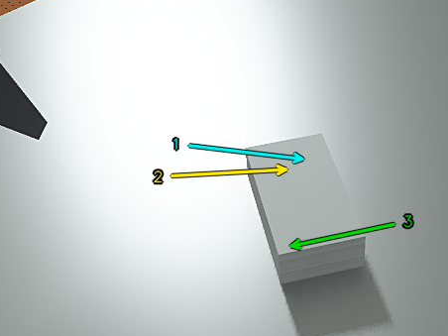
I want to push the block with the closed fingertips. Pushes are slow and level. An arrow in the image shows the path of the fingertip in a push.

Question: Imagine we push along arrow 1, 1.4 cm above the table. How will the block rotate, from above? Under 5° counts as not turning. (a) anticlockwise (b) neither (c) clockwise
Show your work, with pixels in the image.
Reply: The push goes from (189, 145) to (302, 159).
In the image, it goes mostly right.
The center of mass is at (302, 204).
The push's line passes above the center of mass.
Pushing right, above the center of mass, turns it clockwise.
Answer: c
